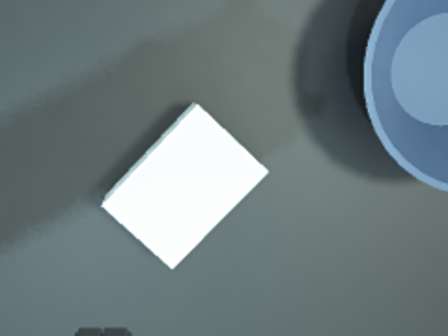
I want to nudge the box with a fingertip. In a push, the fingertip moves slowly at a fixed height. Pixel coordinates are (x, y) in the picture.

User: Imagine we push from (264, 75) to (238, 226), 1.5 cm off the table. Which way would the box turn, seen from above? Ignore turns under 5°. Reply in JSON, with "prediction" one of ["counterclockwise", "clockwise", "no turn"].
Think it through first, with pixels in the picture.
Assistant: In the picture, it goes mostly down.
The center of mass is at (182, 184).
The push's line passes right of the center of mass.
Pushing down, right of the center of mass, turns it clockwise.
Answer: {"prediction": "clockwise"}
